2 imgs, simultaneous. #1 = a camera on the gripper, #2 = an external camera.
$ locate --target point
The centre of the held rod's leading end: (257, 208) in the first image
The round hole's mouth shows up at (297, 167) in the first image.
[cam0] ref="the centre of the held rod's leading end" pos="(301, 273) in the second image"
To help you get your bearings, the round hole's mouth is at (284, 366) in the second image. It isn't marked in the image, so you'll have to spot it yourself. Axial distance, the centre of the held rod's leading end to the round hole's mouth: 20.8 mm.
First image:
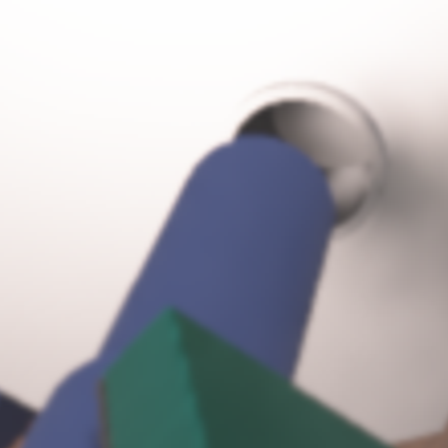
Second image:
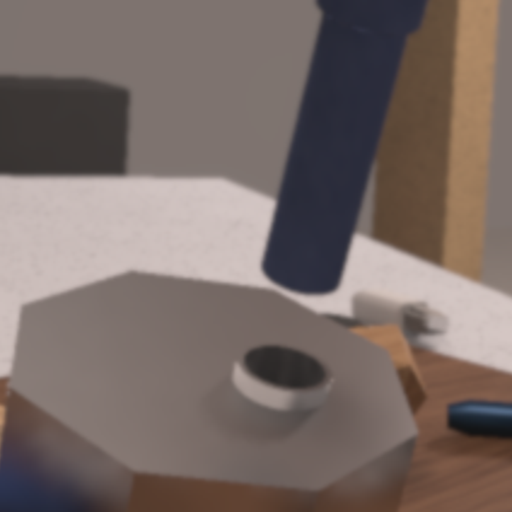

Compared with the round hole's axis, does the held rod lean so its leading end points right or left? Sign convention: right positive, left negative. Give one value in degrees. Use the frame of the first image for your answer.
-3

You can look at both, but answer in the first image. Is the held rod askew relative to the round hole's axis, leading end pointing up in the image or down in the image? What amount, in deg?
4° up

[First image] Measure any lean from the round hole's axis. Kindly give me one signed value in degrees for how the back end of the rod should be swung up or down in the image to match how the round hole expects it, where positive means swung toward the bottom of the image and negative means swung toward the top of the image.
-4°
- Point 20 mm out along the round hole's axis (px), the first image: (268, 214)
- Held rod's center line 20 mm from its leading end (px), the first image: (229, 280)
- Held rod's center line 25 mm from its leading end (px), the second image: (328, 164)
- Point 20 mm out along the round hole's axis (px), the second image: (303, 279)
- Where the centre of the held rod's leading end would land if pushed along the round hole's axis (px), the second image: (281, 363)
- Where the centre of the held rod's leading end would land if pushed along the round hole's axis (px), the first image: (289, 160)

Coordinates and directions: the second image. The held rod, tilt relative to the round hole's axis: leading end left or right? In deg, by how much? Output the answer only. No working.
2° left

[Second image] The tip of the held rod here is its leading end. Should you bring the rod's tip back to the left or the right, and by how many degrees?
The right, 2°
